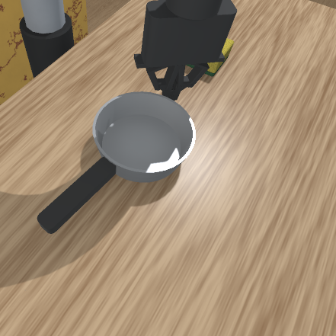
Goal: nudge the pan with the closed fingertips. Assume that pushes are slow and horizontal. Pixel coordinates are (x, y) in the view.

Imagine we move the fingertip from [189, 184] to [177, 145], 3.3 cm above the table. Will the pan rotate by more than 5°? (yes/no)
yes
